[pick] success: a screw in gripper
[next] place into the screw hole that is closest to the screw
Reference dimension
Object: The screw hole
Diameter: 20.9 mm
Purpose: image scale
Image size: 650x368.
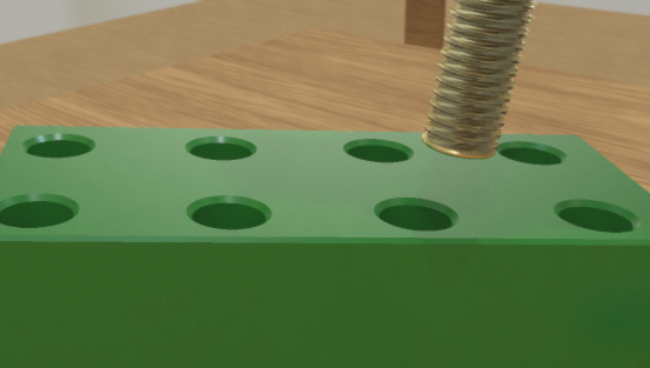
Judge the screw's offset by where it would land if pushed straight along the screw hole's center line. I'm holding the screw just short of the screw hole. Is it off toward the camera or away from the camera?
It's off toward the camera.
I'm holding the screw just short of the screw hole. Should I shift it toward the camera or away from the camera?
I should shift it away from the camera.
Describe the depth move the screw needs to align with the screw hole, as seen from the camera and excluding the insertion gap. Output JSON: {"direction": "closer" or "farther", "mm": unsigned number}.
{"direction": "farther", "mm": 14.3}
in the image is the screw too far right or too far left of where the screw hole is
too far right
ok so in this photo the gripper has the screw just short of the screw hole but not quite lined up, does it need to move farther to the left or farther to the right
farther to the left
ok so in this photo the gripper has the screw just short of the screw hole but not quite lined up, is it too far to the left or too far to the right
too far to the right
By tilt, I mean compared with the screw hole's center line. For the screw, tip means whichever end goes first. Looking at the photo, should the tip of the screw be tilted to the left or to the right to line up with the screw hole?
To the right.
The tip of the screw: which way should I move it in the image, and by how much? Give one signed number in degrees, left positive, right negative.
-5°
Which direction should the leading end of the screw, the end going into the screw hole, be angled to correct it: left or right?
right
